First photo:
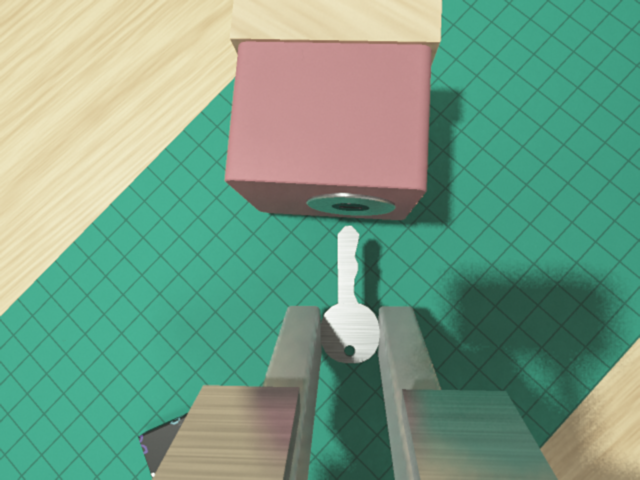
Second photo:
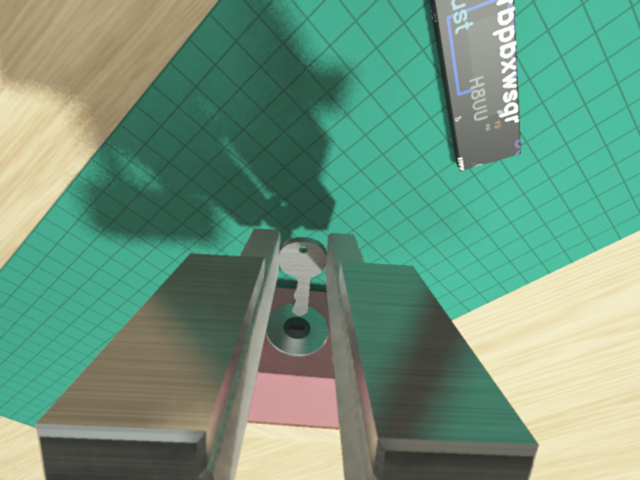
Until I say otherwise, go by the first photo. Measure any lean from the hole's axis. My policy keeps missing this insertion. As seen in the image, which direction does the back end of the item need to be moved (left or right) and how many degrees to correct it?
Left, 4 degrees

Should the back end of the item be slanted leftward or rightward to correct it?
It should be slanted leftward.

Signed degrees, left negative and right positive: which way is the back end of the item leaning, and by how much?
+4°

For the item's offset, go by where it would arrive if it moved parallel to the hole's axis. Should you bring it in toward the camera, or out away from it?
In toward the camera

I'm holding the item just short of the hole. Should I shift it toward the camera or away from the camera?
I should shift it toward the camera.

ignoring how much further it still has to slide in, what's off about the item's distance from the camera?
it's too far
